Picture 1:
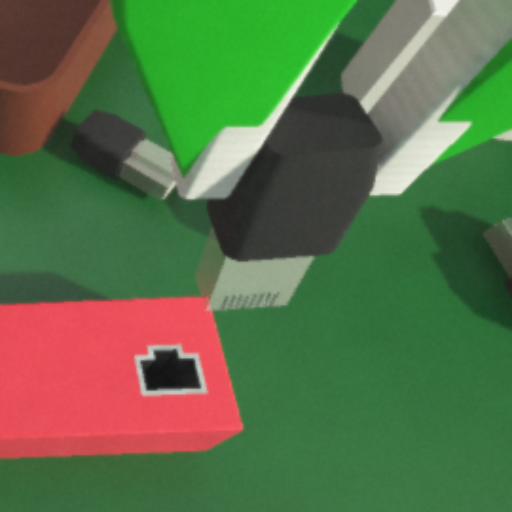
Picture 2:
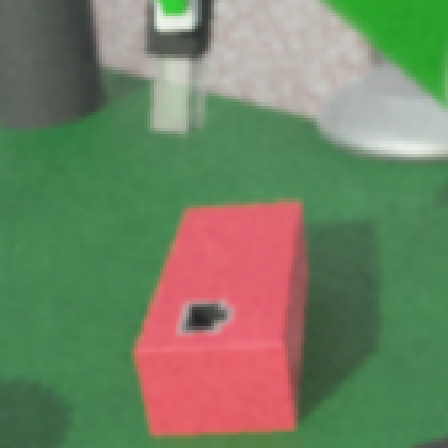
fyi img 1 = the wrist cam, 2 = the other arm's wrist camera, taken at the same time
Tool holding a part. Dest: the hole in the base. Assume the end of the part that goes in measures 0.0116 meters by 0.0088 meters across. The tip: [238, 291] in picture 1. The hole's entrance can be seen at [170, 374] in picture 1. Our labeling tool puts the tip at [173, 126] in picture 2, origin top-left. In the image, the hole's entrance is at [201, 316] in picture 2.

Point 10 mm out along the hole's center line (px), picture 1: [185, 358]
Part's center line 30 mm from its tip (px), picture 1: [306, 140]
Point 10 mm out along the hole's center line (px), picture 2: [195, 276]
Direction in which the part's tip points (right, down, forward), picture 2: [-0.13, 0.93, 0.35]
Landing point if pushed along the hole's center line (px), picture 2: [199, 310]
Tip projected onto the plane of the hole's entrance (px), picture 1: [157, 378]
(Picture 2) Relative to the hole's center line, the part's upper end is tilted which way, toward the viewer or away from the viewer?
Away
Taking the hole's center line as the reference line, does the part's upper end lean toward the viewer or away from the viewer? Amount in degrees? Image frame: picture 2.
Away, 4.5°
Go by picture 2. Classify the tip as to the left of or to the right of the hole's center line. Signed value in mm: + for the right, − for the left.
-0.2
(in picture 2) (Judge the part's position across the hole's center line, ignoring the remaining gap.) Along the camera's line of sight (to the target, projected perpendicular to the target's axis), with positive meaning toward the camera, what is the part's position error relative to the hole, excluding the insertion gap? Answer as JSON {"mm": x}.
{"mm": -3.2}
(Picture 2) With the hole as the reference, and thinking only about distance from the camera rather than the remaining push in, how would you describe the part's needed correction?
Closer to the camera
